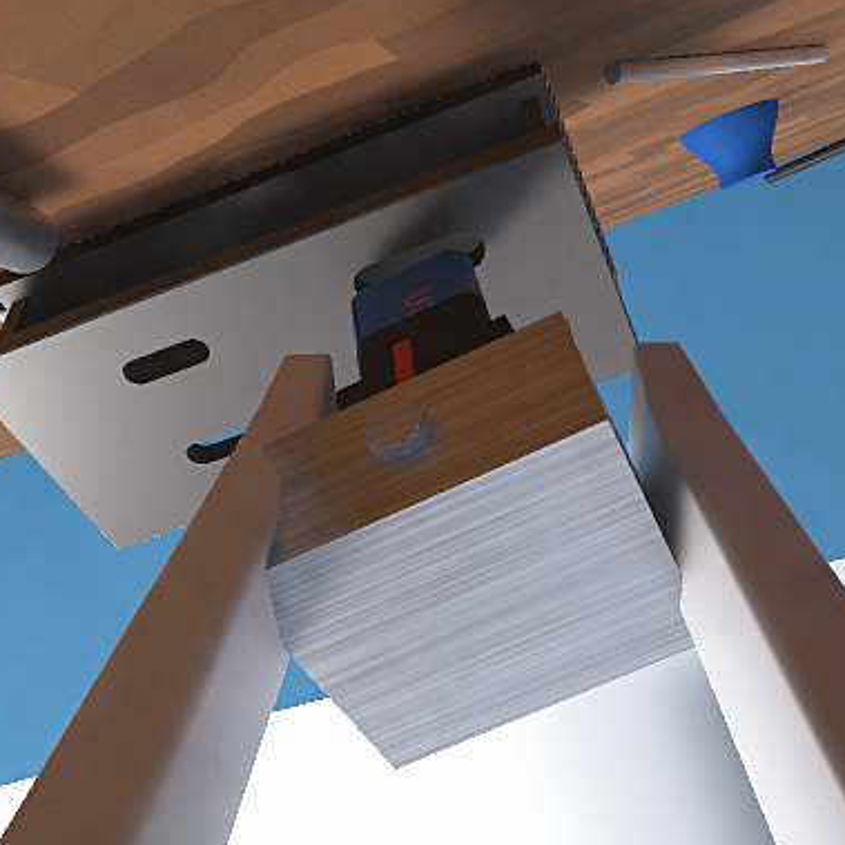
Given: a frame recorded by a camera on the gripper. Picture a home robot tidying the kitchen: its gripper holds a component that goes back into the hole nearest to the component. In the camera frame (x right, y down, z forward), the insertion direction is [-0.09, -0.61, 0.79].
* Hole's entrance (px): (419, 267)
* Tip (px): (410, 284)
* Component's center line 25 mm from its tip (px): (433, 383)
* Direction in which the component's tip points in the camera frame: [-0.17, -0.58, 0.80]
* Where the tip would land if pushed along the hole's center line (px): (409, 276)
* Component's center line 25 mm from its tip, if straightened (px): (417, 388)

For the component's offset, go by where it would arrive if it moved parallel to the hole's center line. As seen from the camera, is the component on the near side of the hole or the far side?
far

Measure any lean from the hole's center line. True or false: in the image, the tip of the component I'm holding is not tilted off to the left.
False

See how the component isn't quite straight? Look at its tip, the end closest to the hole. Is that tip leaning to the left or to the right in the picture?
Left

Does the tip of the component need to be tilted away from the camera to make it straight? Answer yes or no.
no

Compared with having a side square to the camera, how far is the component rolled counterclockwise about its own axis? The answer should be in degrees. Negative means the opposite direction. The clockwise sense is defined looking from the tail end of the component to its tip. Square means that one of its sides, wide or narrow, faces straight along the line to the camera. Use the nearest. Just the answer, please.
14

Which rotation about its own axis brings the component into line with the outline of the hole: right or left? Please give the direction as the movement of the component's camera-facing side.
Right

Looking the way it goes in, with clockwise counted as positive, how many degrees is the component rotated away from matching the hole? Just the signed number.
-2

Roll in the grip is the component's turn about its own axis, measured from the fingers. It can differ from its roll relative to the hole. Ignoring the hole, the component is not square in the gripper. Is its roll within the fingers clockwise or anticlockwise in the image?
Anticlockwise
